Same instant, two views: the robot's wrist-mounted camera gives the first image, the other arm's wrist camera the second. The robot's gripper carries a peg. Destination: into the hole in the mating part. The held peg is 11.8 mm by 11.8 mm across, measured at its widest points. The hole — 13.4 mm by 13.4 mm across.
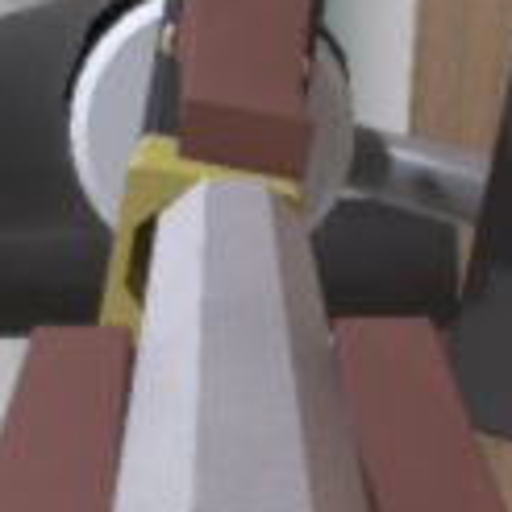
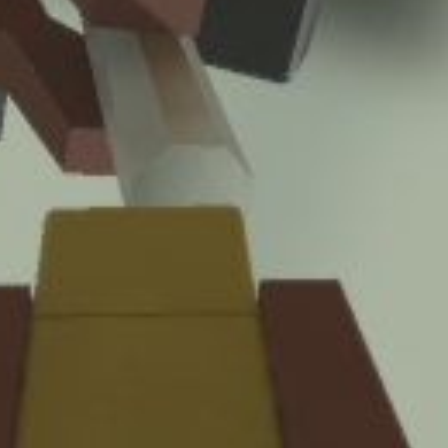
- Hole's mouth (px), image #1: (201, 269)
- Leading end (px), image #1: (230, 248)
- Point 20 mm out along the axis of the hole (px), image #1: (201, 314)
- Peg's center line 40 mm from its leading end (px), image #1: (235, 442)
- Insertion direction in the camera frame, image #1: [-0.04, -0.26, 0.97]
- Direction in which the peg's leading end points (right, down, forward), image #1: [-0.03, -0.36, 0.93]
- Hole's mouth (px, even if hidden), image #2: (145, 293)
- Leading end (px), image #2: (191, 203)
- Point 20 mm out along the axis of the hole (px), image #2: (143, 190)
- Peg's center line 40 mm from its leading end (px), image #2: (141, 54)
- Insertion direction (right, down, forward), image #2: [0.03, 0.55, -0.84]
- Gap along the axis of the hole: 13.9 mm
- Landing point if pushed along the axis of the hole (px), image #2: (198, 276)
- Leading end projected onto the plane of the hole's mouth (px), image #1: (227, 224)
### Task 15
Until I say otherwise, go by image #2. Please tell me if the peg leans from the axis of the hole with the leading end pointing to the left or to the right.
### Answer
Right
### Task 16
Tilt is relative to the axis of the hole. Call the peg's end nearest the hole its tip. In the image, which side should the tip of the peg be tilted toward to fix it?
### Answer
Left
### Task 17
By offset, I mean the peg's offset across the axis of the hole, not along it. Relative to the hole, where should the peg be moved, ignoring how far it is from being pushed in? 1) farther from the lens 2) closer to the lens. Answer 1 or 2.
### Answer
1
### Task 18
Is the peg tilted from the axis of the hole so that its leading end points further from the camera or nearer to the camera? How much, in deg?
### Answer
Further, 1°
